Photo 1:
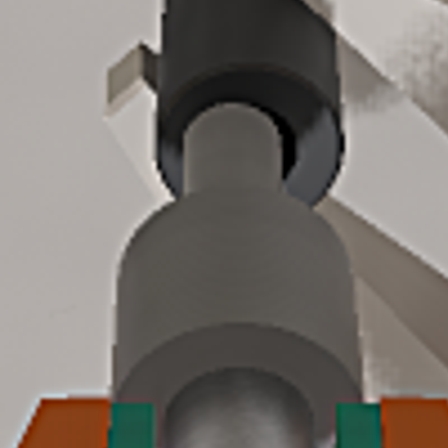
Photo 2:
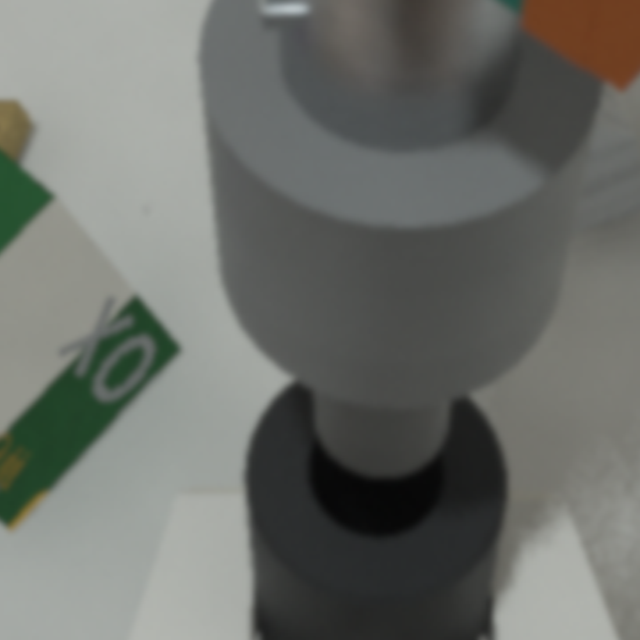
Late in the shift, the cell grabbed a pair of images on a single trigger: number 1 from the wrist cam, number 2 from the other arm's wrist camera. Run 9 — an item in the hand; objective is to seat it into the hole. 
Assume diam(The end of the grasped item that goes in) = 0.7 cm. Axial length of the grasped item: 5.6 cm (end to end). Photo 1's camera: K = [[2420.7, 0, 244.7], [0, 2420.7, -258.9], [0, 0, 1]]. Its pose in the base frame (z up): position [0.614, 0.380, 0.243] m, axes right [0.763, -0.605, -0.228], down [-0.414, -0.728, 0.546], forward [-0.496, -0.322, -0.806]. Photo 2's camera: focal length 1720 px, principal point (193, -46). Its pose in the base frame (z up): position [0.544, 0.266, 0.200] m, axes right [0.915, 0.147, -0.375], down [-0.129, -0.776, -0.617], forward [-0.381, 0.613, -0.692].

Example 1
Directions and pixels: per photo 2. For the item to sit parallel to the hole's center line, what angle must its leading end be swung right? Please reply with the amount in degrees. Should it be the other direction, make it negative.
0
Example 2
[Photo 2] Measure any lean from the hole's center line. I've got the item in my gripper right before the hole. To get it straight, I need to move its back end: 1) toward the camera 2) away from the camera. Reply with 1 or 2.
2
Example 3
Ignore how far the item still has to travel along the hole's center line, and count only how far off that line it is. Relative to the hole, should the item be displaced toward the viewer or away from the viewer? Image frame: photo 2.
Toward the viewer
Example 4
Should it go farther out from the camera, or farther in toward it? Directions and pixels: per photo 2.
Farther in toward the camera, 2.1 mm.
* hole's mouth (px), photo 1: (249, 149)
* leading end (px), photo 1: (231, 143)
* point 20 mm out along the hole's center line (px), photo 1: (249, 307)
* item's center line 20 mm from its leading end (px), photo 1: (235, 310)
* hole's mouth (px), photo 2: (375, 471)
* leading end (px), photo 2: (380, 415)
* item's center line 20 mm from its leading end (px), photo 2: (390, 216)
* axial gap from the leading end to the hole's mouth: 2.2 mm
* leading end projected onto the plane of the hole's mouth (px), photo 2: (379, 434)
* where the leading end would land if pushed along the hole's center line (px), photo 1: (232, 128)
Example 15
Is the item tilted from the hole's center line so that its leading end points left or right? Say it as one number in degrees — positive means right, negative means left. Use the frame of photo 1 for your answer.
-1
